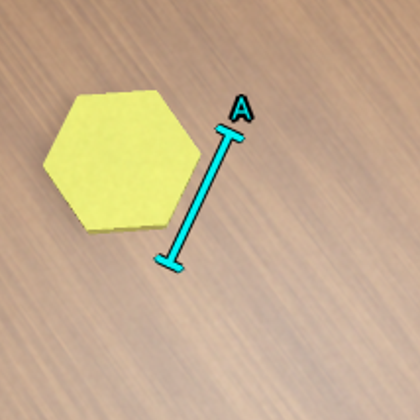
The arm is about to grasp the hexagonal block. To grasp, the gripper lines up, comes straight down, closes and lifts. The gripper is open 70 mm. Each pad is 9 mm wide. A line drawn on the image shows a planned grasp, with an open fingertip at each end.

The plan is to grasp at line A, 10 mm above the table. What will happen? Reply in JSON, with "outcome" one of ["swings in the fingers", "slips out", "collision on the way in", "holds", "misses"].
{"outcome": "misses"}
